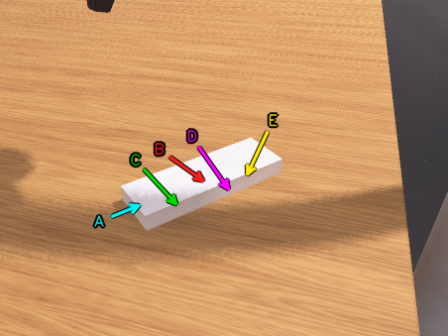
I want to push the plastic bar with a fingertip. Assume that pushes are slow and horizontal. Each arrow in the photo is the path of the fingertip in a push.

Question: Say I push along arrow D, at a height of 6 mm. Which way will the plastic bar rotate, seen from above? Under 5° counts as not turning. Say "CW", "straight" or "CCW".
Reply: CW

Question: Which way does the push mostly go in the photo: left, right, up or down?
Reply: down
